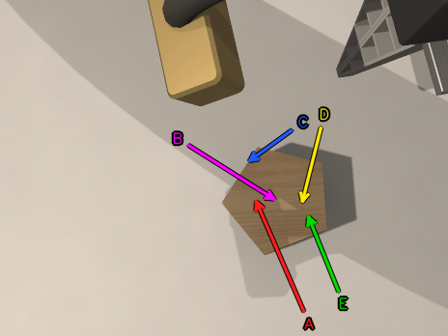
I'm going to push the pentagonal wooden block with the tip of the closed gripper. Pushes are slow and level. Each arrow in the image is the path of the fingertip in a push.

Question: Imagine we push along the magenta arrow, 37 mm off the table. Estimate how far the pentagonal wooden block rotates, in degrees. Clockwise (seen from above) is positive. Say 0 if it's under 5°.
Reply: 0
